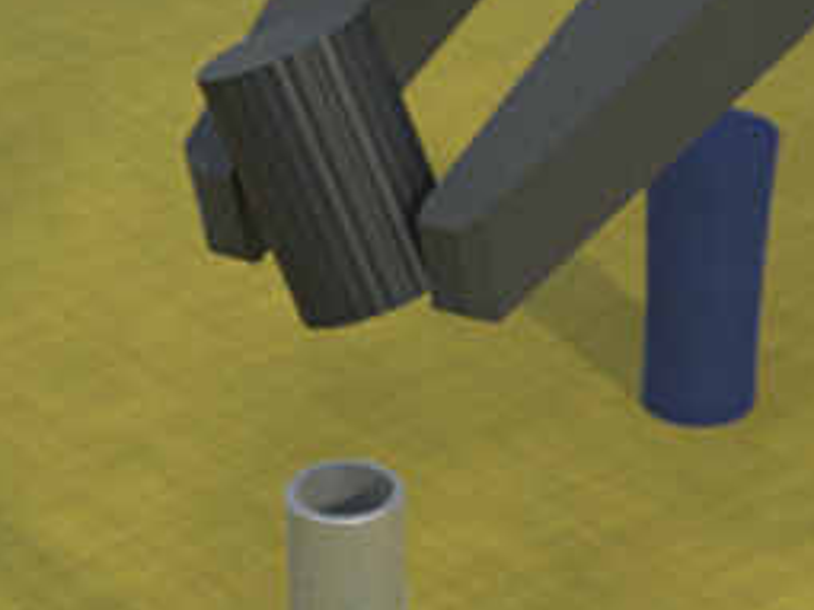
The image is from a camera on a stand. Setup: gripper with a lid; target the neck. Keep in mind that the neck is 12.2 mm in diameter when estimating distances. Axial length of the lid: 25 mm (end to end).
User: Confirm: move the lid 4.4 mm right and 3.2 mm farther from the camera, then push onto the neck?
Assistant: No. That move goes the wrong way. Swing the lid's rear end 20.9 degrees right and 11.3 degrees closer to the camera, pivoting on its bottom. Move the lid 4.4 mm left and 3.2 mm farther from the camera. Then push it straight on.

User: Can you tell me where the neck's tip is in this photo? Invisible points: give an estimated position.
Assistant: x=344, y=489

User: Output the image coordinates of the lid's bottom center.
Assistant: x=384, y=287

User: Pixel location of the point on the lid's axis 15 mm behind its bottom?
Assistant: x=323, y=143

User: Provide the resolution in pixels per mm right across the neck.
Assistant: 9.9

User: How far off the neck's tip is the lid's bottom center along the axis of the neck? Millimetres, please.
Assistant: 24.4 mm

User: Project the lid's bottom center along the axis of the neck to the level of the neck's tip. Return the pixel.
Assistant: x=388, y=504

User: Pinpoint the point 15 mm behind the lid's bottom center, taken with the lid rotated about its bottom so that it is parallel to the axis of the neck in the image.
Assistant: x=381, y=141

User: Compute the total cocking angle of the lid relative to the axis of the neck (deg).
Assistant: 23.7
